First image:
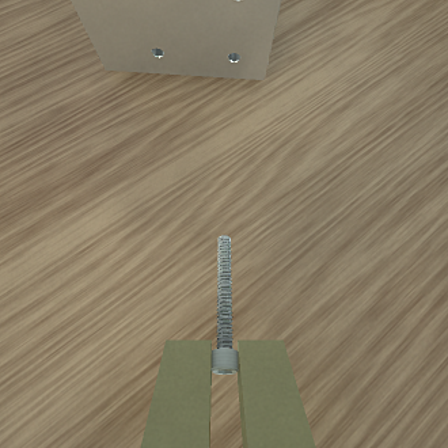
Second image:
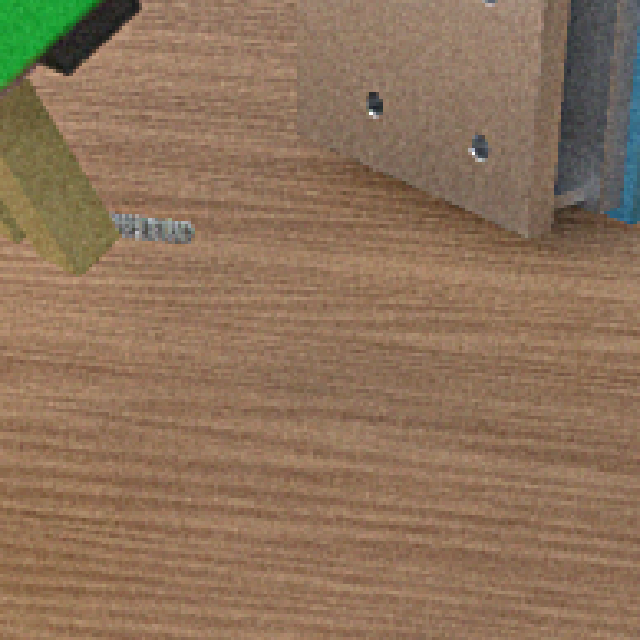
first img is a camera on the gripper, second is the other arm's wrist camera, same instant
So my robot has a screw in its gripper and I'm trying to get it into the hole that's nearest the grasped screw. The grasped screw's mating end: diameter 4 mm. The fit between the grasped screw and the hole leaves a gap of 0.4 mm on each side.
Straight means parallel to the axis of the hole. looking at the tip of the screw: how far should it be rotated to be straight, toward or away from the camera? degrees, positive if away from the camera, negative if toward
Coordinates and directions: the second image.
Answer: -14°
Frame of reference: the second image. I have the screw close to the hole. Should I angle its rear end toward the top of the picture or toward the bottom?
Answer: Bottom
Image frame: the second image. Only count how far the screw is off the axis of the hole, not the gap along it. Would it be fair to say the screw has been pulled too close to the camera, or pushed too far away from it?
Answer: pulled
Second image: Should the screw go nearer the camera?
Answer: No
